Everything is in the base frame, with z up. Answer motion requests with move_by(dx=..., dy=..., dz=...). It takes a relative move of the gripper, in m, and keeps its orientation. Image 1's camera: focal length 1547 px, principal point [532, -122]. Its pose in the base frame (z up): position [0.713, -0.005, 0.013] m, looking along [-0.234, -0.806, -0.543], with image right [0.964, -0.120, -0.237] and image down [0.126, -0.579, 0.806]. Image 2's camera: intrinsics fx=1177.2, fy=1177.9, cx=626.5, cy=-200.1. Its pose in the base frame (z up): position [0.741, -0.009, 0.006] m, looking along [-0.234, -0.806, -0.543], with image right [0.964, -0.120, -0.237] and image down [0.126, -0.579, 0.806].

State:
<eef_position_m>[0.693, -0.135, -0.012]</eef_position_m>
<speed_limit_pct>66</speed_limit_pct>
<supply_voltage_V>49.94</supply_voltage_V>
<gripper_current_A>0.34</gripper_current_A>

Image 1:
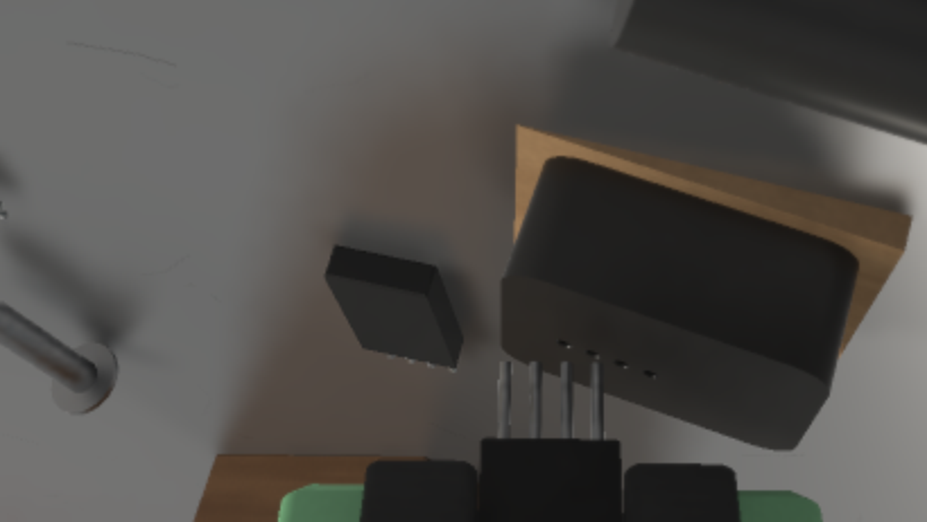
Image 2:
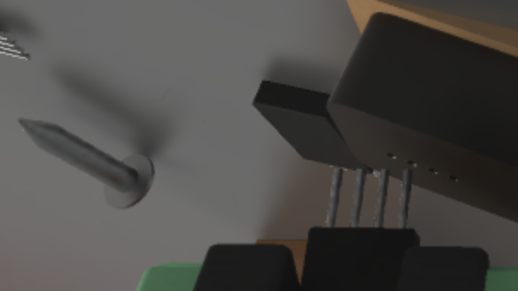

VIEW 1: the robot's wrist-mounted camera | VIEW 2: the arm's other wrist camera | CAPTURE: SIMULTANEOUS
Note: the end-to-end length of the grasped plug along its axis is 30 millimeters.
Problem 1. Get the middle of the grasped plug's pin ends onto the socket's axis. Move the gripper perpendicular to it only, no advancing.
move_by(dx=0.004, dy=-0.003, dz=0.000)

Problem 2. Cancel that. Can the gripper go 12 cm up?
move_by(dx=0.000, dy=0.000, dz=0.120)
